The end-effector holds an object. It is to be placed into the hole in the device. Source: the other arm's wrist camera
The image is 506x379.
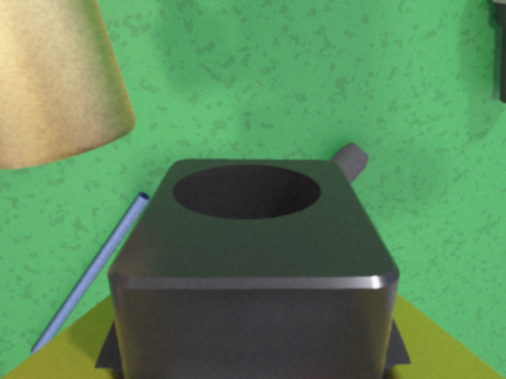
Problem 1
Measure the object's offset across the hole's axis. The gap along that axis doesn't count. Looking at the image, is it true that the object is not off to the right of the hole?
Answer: Yes
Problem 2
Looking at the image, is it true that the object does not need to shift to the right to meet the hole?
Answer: No
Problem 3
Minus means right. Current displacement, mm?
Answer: 34 mm
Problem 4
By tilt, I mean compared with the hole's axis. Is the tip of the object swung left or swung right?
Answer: It's swung right.
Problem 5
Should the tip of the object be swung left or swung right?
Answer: It should be swung left.
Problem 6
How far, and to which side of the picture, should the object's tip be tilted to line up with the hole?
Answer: 11.7° to the left
